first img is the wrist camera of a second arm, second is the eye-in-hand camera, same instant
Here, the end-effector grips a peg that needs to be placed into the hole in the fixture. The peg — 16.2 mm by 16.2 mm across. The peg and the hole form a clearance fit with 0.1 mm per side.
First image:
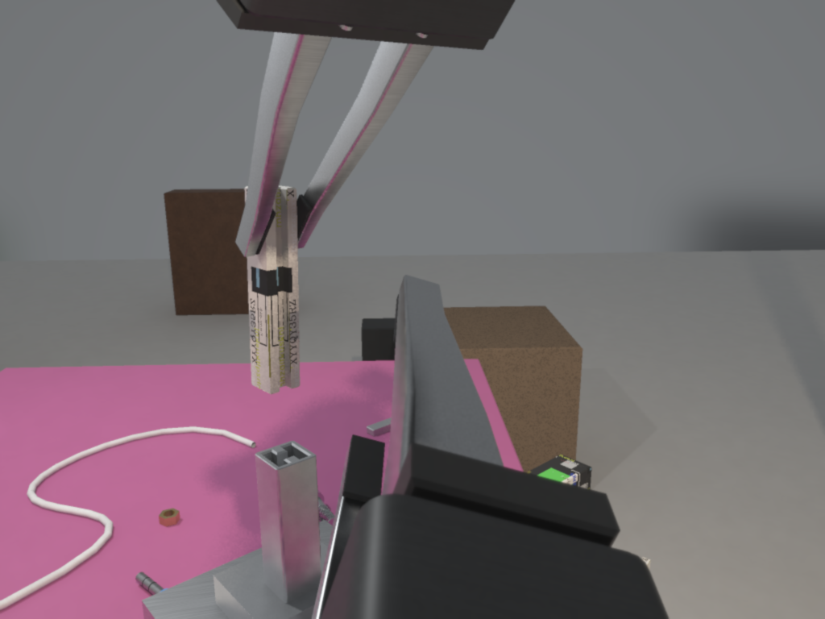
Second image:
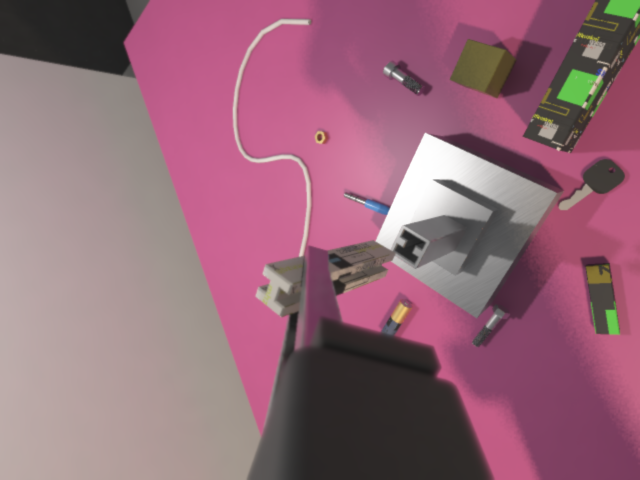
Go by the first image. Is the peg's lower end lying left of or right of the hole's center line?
left

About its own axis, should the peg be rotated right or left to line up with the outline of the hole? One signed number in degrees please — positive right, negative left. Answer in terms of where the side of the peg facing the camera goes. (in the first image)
-2.8
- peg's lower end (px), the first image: (275, 386)
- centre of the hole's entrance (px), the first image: (285, 454)
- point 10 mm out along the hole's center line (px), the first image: (284, 435)
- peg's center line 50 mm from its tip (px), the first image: (273, 282)
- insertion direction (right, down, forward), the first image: [0.01, 0.96, 0.27]
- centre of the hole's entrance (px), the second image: (409, 246)
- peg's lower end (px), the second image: (379, 258)
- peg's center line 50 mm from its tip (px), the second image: (332, 272)
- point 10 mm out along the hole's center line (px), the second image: (402, 249)
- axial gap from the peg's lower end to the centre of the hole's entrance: 35.4 mm
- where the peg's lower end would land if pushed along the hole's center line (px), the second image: (406, 248)
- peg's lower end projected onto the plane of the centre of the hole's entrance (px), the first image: (280, 454)

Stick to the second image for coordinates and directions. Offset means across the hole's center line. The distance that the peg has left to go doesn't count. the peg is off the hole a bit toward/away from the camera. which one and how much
away, 2.6 mm

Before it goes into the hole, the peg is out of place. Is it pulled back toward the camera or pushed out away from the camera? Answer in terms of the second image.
Pushed out
